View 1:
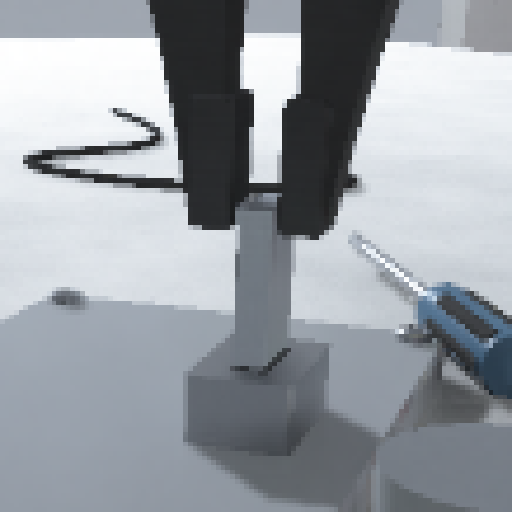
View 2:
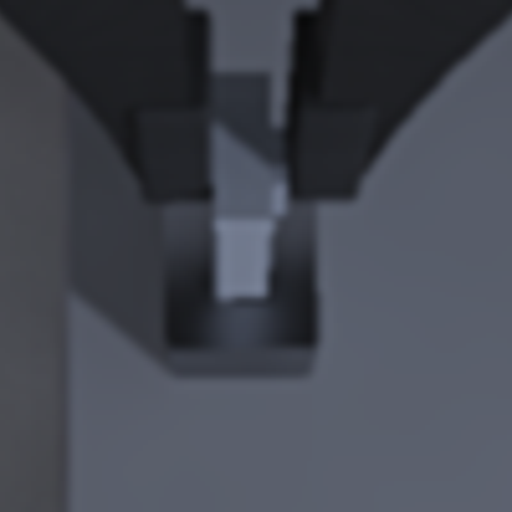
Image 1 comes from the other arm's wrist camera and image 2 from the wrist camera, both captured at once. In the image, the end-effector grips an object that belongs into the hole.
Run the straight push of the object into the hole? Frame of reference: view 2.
Yes. It's lined up and straight, so push it straight in.
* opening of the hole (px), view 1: (260, 358)
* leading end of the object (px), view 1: (260, 357)
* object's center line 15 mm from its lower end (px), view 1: (266, 250)
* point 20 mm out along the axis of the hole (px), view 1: (268, 215)
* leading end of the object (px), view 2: (240, 237)
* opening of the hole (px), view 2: (240, 238)
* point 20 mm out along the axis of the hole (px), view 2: (242, 153)
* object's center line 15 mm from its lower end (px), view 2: (242, 175)
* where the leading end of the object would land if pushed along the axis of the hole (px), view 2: (240, 238)
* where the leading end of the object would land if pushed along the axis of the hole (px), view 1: (260, 358)

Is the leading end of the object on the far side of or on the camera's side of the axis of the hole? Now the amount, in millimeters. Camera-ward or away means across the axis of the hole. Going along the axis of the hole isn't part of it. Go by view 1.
0 mm

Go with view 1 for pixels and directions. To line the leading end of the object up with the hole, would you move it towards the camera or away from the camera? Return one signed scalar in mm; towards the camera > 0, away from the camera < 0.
0
